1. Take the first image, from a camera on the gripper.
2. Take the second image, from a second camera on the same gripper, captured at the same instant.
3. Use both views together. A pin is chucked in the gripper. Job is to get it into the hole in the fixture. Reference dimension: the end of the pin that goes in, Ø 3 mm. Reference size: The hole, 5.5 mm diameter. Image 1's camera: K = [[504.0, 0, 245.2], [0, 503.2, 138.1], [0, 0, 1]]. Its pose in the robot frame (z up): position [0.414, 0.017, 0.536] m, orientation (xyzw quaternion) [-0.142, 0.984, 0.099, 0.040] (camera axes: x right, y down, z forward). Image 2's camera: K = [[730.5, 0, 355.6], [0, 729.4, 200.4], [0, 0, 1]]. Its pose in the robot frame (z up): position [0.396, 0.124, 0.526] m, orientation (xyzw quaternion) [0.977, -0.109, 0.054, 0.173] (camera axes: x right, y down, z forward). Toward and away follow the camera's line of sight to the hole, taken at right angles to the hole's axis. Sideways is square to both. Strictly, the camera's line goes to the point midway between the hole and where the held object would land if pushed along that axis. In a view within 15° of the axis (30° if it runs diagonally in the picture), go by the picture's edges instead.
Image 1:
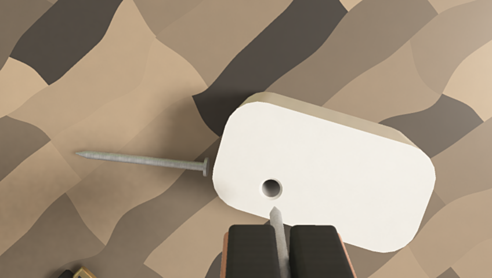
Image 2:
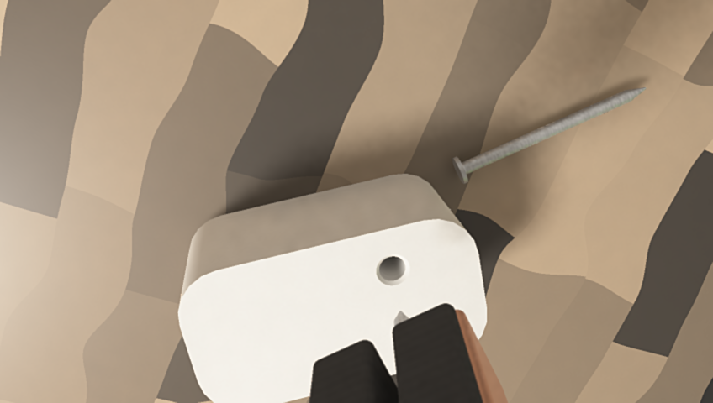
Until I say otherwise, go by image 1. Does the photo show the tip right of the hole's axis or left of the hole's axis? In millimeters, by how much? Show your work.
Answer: Tip at [274, 206], hole at [270, 189]
Gap along the axis ≈ 16.0 mm
Pushed straight in, it lands at [277, 189]
Its miss has a component of 6.5 px right
Scale that way ≈ 3.46 px/mm
Offset = 6.5 / 3.46 = 1.9 mm
Final answer: 1.9 mm right
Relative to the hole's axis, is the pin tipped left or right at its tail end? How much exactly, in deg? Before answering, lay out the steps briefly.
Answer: Tip at [274, 206]
30 mm back along its center line: [282, 268]
If it were straight, that would be at [266, 254]
The difference has a component of 18.3 px right
At about 5.0 px/mm, that's 18.3 / 5.0 = 3.7 mm
Its tail end leans asin(3.7 / 30) = 7° that way, so its tip points left
Final answer: 7 degrees right
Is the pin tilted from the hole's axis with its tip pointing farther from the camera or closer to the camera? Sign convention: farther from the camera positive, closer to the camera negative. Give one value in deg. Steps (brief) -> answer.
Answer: Tip at [274, 206]
30 mm back along its center line: [282, 268]
If it were straight, that would be at [266, 254]
The difference has a component of 12.0 px farther from the camera
At about 4.64 px/mm, that's 12.0 / 4.64 = 2.6 mm
Its tail end leans asin(2.6 / 30) = 5° that way, so its tip points closer to the camera
Final answer: -5
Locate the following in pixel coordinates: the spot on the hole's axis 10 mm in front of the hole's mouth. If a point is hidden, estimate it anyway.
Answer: [268, 199]
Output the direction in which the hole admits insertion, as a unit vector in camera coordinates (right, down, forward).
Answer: [0.11, -0.18, 0.98]
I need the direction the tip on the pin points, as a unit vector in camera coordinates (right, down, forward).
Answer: [0.00, -0.29, 0.96]
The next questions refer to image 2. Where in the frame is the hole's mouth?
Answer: [393, 270]
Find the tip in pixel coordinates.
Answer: [400, 311]
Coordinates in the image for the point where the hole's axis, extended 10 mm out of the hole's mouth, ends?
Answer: [403, 292]
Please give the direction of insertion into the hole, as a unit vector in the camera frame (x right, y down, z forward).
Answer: [-0.14, -0.33, 0.93]
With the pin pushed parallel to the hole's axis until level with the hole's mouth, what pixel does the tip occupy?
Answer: [384, 274]
